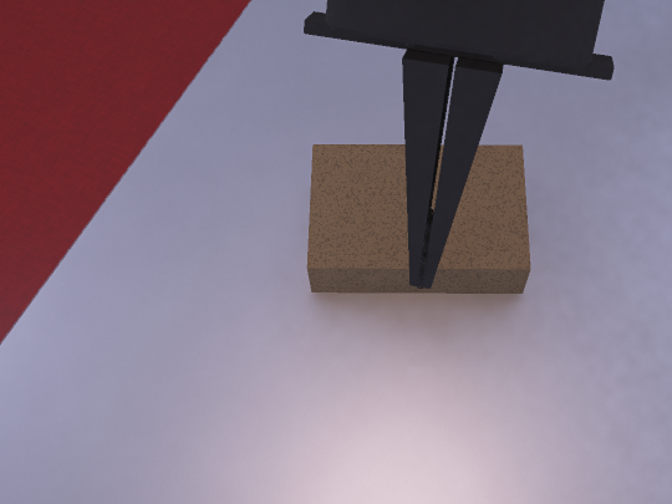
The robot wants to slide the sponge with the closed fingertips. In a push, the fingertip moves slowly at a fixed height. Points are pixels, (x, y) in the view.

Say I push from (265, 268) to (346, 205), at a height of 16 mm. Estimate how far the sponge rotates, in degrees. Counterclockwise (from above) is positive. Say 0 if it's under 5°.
-21
